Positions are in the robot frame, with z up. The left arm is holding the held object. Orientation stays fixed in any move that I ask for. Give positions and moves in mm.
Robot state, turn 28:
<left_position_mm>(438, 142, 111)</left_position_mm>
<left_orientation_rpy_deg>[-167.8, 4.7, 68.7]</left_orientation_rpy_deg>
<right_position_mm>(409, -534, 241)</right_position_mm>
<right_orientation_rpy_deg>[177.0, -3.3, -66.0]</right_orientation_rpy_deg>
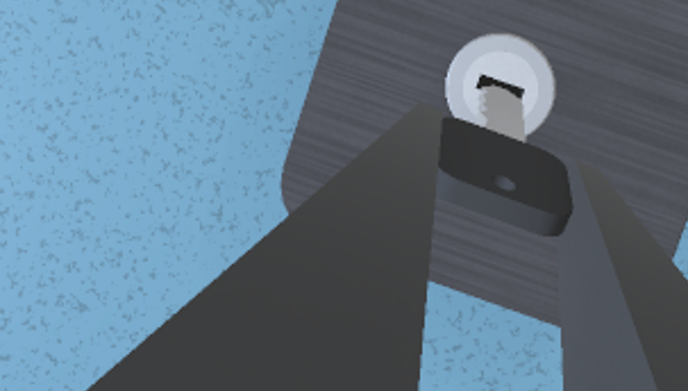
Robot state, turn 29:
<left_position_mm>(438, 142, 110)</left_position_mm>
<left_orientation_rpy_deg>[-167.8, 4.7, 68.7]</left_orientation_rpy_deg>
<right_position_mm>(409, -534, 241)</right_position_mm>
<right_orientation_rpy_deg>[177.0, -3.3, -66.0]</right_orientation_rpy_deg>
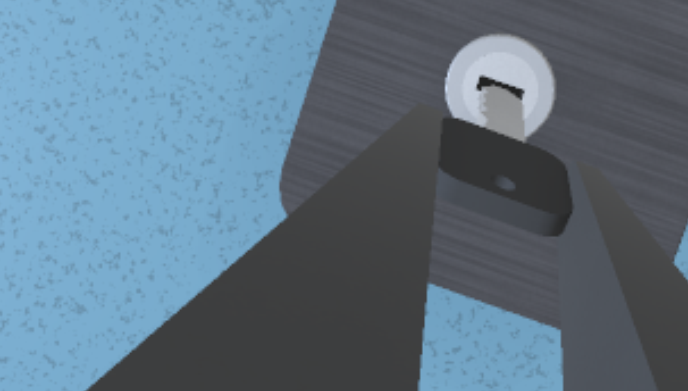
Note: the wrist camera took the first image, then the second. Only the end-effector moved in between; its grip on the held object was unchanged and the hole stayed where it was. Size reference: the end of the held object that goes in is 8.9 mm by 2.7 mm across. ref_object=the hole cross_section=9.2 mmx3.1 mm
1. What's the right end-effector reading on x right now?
409
